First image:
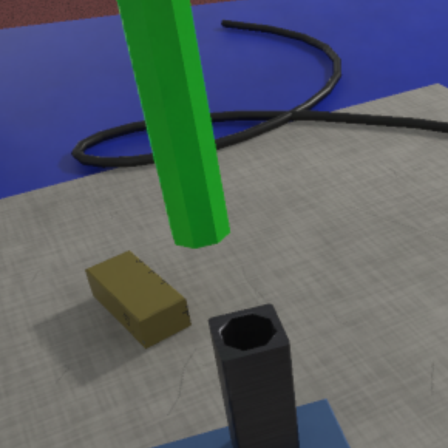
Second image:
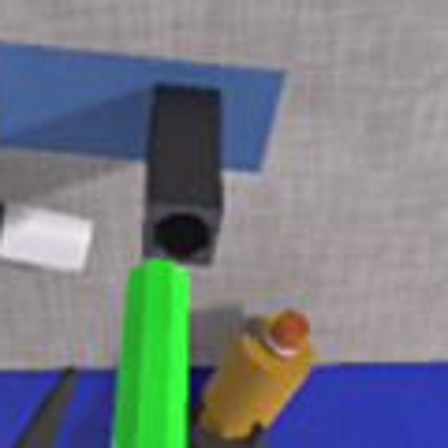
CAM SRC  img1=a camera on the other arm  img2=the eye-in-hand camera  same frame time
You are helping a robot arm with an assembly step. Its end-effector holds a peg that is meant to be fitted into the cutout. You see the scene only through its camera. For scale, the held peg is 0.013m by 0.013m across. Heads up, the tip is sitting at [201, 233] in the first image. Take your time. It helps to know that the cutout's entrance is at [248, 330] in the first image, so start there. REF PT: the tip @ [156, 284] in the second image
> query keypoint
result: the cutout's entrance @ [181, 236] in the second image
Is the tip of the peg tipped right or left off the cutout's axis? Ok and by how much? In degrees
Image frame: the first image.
right, 1 degree
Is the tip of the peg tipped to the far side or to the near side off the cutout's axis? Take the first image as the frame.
near side
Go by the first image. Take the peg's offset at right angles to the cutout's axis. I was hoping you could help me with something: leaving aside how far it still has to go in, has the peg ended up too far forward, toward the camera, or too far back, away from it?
back
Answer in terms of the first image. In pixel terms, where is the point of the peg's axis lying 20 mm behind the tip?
[184, 153]
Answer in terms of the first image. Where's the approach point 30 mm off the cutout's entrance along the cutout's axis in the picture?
[233, 229]
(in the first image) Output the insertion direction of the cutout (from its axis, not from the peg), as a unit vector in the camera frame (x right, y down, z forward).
[0.03, 0.77, 0.63]
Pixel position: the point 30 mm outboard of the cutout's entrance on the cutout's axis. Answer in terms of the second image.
[179, 328]
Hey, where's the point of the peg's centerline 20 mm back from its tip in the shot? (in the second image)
[152, 349]
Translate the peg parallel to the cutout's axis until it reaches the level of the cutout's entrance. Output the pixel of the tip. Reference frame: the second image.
[159, 205]
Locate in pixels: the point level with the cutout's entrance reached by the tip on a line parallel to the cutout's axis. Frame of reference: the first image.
[216, 317]
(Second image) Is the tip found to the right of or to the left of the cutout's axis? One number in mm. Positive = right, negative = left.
-5
